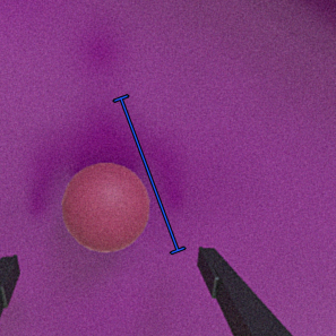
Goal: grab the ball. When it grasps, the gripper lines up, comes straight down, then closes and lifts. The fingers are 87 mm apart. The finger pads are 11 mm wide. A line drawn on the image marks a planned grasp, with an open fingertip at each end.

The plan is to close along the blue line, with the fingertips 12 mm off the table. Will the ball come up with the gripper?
No
